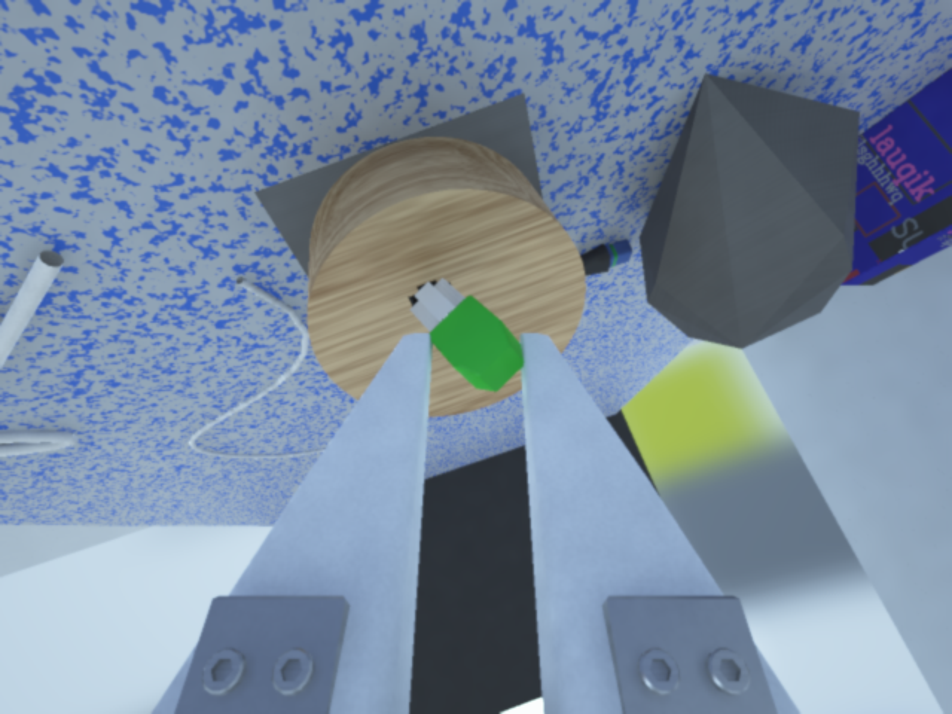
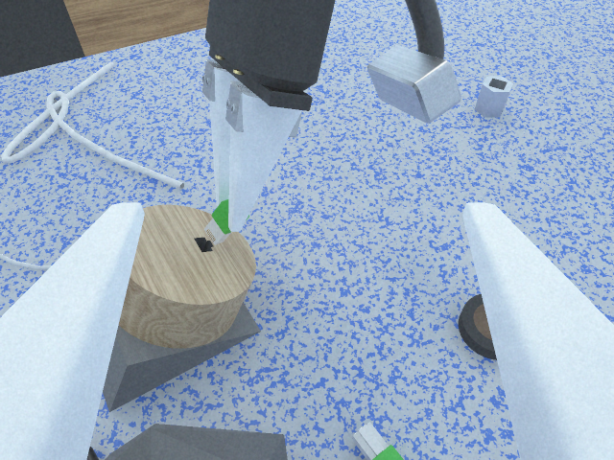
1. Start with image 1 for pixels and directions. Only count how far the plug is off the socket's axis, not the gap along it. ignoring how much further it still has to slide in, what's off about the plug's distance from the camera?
it's too close

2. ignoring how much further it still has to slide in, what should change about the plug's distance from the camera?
make it farther

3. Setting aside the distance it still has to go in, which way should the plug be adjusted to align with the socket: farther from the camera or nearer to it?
Farther

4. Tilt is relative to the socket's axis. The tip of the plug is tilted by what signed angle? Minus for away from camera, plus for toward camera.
-4°

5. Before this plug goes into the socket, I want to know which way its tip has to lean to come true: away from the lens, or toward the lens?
Toward the lens

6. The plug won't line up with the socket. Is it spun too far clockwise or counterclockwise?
It's spun 17° too far counterclockwise.

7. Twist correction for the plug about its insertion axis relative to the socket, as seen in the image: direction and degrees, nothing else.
clockwise 17°

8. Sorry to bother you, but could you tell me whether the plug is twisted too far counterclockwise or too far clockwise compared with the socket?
Counterclockwise

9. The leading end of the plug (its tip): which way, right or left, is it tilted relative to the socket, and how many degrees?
Left, 17°
